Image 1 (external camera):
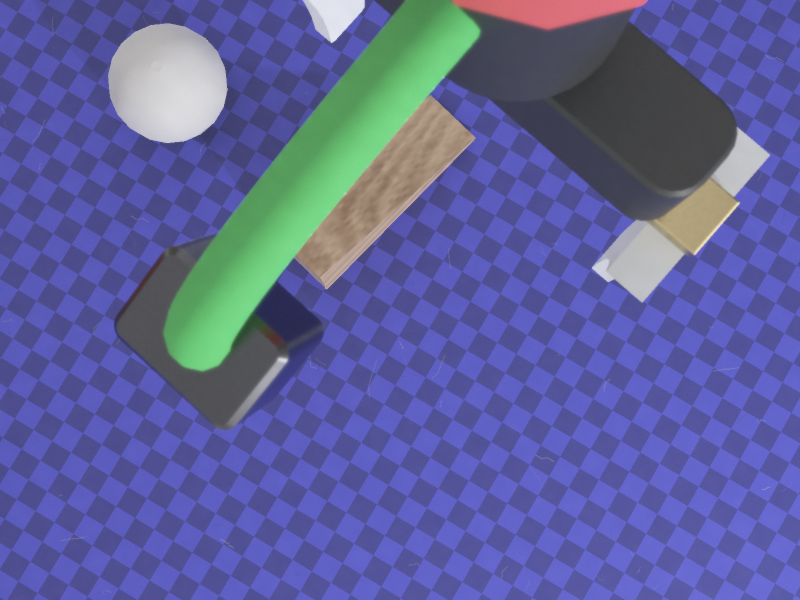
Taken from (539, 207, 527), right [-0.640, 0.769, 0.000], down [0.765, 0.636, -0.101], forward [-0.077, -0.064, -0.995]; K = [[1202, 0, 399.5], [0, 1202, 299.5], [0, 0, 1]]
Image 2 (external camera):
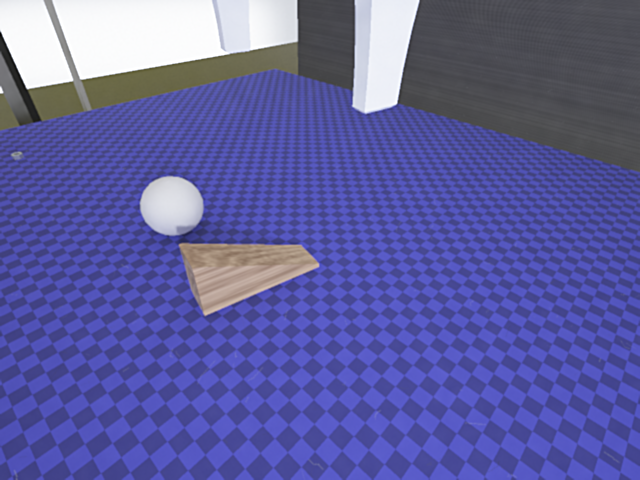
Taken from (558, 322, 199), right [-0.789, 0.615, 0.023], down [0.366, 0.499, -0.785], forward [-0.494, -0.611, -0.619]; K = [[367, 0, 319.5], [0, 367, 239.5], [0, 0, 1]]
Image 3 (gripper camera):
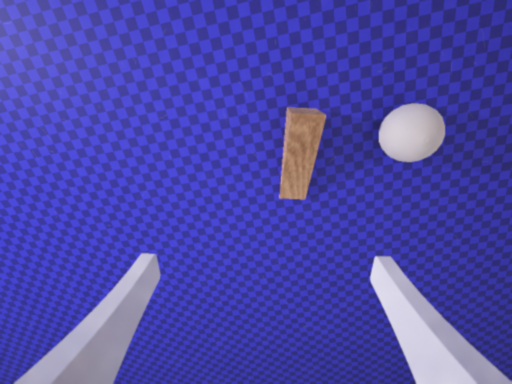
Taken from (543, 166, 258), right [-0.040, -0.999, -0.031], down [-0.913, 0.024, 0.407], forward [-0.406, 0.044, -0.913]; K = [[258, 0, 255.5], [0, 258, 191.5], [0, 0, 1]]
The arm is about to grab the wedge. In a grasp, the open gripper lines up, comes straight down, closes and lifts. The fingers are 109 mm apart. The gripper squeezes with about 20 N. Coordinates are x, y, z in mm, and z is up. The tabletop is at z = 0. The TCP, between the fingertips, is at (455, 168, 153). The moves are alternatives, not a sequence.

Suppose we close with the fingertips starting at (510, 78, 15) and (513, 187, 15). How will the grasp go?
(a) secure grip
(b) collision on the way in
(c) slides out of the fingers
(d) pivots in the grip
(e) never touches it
a

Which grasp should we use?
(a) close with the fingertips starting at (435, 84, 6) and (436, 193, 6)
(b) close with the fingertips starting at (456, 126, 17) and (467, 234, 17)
(a)

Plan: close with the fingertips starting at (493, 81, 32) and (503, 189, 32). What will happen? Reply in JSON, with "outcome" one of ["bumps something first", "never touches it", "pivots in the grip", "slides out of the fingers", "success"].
{"outcome": "success"}

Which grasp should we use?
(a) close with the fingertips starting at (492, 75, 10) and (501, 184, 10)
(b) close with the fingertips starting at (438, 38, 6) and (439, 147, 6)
(a)

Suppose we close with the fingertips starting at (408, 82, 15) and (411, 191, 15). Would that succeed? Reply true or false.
false

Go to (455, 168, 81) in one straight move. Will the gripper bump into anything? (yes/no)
no

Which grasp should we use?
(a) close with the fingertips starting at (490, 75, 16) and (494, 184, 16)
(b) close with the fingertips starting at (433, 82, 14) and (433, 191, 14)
(a)

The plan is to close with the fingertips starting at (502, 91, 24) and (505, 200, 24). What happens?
It's held firmly, and lifts cleanly.
